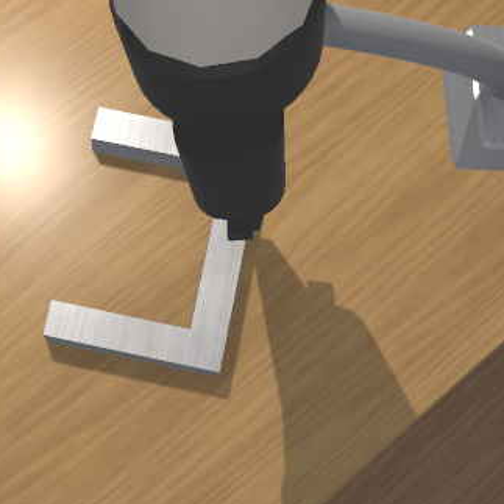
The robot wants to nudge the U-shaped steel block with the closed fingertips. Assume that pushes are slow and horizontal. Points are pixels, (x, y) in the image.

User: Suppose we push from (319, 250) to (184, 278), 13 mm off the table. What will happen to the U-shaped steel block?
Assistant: It slides, and turns clockwise by about 15° (seen from above).
